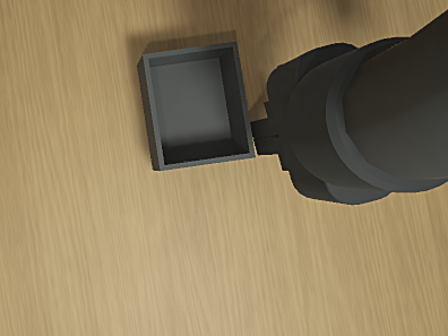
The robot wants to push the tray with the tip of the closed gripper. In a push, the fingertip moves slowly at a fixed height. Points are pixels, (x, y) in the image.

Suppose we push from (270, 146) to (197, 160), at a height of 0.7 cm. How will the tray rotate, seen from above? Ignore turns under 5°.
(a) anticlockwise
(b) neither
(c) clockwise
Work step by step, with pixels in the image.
In the image, it goes mostly left.
The center of mass is at (191, 109).
The push's line passes below the center of mass.
Pushing left, below the center of mass, turns it clockwise.
Answer: c
